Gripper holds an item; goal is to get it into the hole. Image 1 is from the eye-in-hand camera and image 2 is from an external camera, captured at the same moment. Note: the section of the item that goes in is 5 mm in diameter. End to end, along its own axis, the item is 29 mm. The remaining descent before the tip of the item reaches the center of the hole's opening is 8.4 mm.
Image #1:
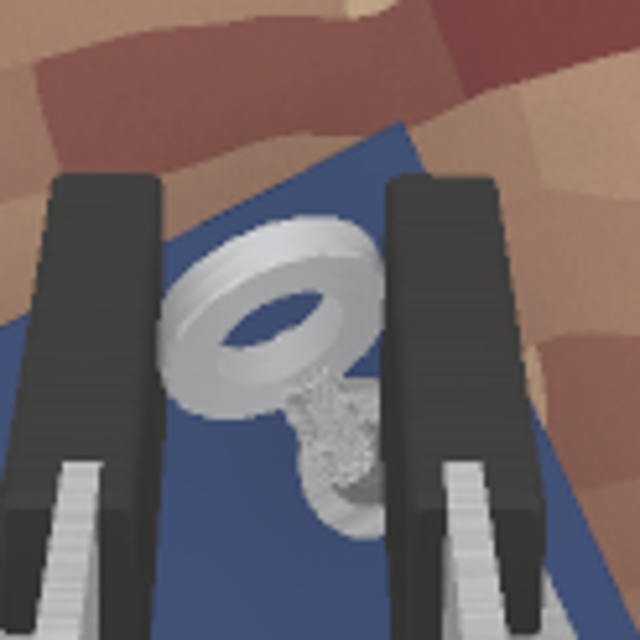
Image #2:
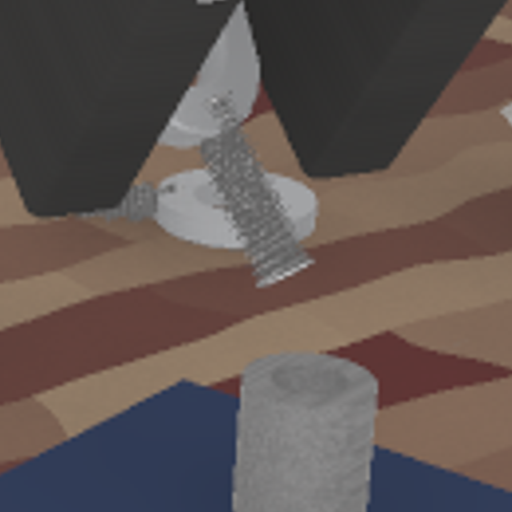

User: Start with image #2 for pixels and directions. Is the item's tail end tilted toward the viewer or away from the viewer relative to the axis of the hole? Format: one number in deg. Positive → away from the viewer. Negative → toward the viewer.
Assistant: 18
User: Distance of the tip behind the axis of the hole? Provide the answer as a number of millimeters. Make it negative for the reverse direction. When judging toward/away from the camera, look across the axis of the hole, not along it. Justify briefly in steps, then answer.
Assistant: Tip at (286, 275), hole at (309, 379)
Gap along the axis ≈ 8.4 mm
Pushed straight in, it lands at (278, 374)
Its miss has a component of 2.4 px away from the viewer
Scale that way ≈ 5.15 px/mm
Offset = 2.4 / 5.15 = 0.5 mm
=> 0.5
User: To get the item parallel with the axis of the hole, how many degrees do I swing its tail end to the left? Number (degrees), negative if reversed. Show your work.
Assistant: Tip at (286, 275)
10 mm back along its center line: (229, 159)
If it were straight, that would be at (295, 154)
The difference has a component of 65.6 px to the left
At about 13.08 px/mm, that's 65.6 / 13.08 = 5.0 mm
Its tail end leans asin(5.0 / 10) = 30° that way, so its tip points to the right
=> -30
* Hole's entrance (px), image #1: (364, 463)
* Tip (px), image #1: (345, 452)
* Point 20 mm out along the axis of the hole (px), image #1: (376, 500)
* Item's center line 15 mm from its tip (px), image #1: (294, 358)
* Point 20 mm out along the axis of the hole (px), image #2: (329, 139)
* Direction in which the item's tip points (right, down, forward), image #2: [0.43, 0.90, -0.03]
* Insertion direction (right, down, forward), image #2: [-0.02, 0.93, 0.36]
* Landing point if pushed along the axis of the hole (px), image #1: (342, 439)
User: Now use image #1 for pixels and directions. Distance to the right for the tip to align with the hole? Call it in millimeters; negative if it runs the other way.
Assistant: 1.8
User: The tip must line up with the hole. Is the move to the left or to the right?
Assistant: Right
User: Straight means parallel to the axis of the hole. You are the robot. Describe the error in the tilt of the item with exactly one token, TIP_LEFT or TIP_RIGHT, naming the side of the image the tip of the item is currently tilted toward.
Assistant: TIP_RIGHT
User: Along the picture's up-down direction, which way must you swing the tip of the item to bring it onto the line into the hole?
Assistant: Upward
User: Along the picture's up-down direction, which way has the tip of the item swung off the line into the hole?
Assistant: Downward
